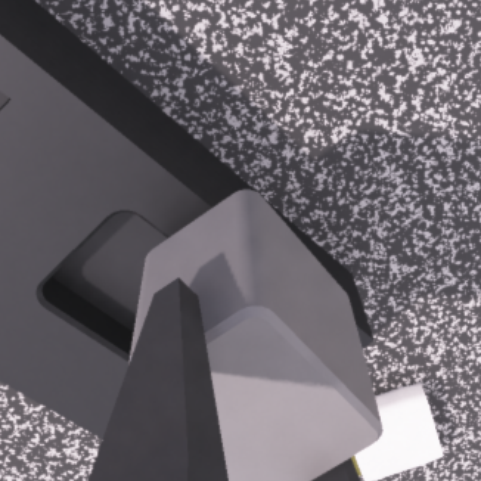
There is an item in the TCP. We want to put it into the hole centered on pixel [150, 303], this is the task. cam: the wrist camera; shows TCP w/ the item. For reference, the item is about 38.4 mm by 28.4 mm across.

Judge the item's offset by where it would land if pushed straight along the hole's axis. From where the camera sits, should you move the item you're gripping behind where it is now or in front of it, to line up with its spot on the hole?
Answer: Behind
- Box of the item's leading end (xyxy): [146, 187, 347, 359]
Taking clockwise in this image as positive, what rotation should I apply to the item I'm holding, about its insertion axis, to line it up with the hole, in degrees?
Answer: -8°
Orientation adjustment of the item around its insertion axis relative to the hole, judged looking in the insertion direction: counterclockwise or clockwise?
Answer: counterclockwise
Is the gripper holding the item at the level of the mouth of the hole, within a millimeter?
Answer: No
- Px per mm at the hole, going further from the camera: 3.8
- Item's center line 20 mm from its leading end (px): [255, 340]
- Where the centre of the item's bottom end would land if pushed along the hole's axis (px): [250, 268]
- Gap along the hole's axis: 4.5 mm
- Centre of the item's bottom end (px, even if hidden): [251, 279]
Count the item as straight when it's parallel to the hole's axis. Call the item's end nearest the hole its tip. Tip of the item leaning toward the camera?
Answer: Yes
